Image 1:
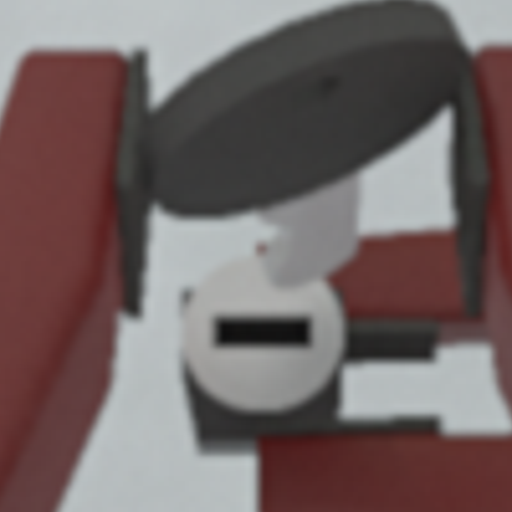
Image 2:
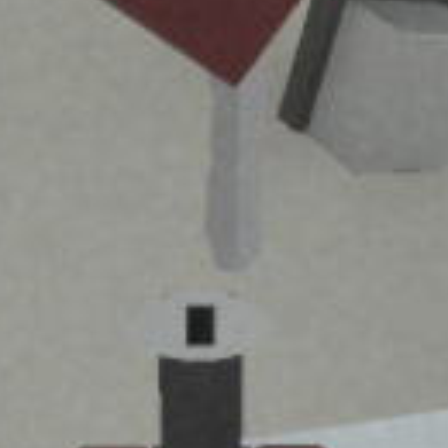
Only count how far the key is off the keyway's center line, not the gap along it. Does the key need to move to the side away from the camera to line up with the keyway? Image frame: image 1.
No
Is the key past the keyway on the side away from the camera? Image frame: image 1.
Yes
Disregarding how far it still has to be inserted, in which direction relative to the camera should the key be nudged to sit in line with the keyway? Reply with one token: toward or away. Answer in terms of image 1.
toward
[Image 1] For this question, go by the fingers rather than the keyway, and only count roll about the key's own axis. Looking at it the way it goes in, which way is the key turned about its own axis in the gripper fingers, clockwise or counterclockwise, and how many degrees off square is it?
23° counterclockwise
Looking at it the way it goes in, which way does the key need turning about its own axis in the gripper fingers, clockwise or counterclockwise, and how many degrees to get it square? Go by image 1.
23° clockwise
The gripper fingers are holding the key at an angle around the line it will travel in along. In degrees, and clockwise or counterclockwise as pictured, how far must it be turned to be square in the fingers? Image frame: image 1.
23 degrees, clockwise
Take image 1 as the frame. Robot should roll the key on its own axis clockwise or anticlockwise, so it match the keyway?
clockwise
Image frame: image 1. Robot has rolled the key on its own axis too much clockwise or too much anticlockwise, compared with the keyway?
anticlockwise
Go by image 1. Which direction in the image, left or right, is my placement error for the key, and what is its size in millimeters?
Right, 4.0 mm
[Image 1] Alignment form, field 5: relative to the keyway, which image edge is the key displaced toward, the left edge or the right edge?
Right edge
